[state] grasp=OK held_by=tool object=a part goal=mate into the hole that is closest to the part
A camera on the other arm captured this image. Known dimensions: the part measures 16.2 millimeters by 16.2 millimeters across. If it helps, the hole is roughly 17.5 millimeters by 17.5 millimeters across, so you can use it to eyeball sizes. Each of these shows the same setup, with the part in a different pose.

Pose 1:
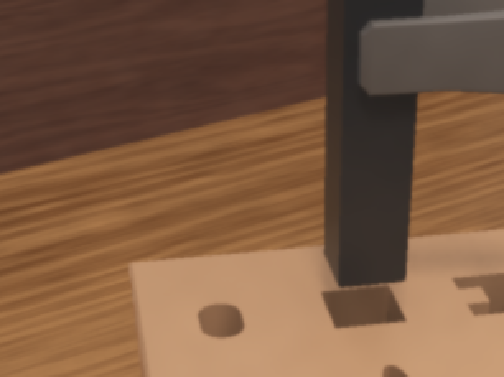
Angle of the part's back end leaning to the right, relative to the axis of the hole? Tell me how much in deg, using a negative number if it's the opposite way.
0
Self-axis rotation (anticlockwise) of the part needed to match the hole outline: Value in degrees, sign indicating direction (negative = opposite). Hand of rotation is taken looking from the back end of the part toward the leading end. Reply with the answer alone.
0
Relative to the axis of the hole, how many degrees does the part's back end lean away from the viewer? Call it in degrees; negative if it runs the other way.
0
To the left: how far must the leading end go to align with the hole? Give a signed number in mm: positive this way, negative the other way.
0.0
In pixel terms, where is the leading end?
(364, 270)

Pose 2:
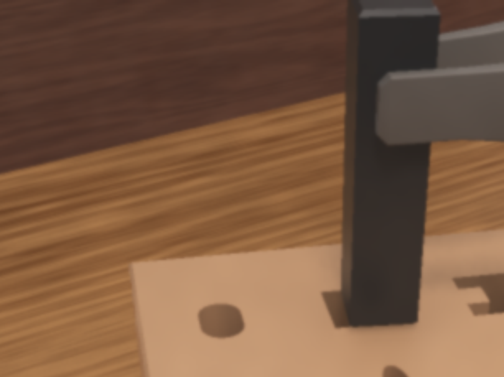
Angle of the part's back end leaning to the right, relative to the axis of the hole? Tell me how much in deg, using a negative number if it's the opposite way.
0
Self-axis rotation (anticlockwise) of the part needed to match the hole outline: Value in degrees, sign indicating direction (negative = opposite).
5
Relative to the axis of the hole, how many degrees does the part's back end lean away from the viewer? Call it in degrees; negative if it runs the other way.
0
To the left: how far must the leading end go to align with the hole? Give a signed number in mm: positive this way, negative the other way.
3.8
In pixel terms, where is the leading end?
(378, 310)

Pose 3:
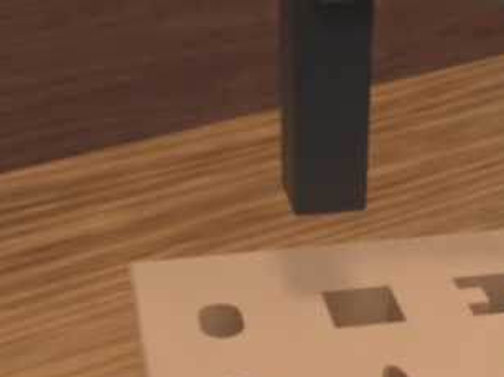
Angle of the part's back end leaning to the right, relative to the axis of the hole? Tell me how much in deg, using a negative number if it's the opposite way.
0
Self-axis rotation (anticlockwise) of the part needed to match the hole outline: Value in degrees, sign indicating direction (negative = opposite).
0
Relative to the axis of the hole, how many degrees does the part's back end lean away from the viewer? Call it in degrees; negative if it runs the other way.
0
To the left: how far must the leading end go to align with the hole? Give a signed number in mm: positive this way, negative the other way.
-9.9
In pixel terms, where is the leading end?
(323, 199)

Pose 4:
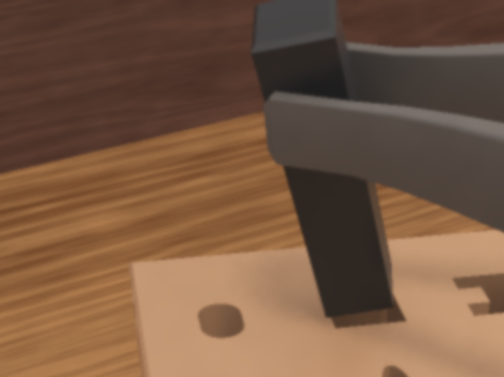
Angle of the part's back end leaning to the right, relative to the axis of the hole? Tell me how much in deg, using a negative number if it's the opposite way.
-12
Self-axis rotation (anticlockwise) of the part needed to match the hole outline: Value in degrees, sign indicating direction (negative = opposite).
13
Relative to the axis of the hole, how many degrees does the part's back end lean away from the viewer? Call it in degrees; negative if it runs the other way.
-13
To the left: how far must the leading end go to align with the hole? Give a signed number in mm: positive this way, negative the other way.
-0.8
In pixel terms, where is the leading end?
(359, 292)

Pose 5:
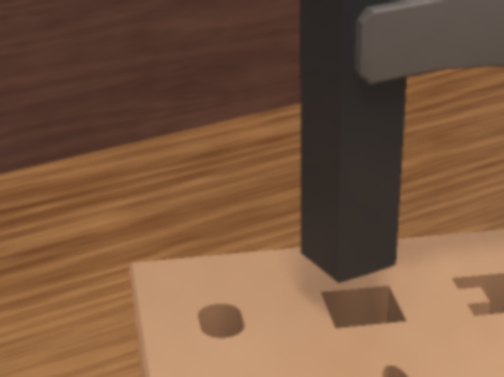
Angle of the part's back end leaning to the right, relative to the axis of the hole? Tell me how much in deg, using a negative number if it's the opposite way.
0
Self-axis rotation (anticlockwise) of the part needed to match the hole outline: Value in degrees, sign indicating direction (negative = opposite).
-20
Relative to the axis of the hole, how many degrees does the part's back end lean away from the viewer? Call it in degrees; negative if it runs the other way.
0
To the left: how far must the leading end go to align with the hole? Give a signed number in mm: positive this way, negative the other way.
-3.9
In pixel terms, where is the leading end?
(348, 262)

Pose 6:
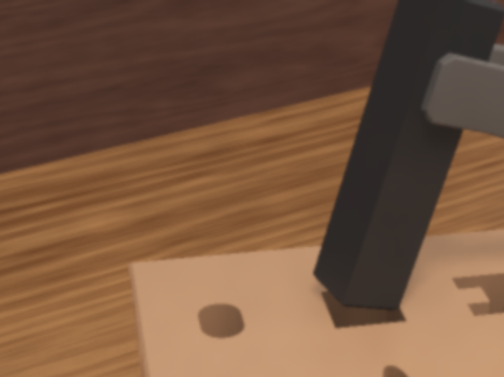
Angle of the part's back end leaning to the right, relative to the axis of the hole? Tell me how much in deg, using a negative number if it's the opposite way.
16
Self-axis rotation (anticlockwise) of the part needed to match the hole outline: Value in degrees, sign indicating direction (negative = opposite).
-15
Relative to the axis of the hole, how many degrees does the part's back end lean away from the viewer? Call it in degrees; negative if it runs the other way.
9
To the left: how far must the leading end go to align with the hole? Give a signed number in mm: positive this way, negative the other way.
-2.2
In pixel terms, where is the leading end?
(354, 295)

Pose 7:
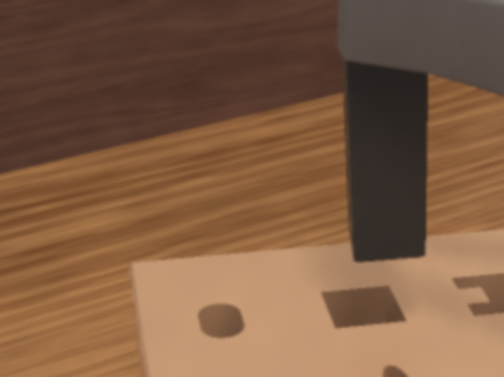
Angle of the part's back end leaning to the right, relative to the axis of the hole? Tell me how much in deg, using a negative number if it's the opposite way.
-3
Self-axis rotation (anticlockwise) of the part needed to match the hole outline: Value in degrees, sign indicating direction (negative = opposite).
8
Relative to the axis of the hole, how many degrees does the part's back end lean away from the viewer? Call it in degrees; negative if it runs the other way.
-2
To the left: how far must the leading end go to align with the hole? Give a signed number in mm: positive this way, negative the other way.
4.8
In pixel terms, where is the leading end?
(386, 244)

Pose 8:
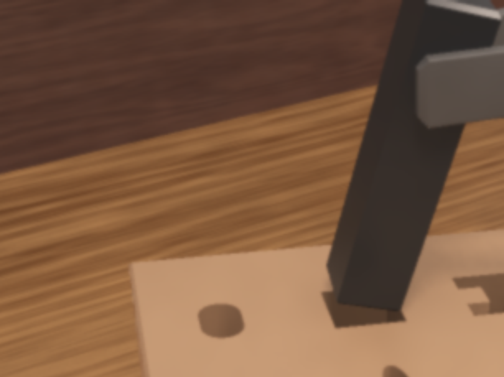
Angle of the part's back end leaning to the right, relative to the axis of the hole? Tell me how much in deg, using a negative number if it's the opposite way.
14
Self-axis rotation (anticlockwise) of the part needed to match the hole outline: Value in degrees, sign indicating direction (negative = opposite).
3
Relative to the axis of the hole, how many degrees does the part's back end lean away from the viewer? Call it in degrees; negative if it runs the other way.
0
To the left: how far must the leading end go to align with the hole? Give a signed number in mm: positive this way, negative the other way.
-0.4
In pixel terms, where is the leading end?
(361, 291)
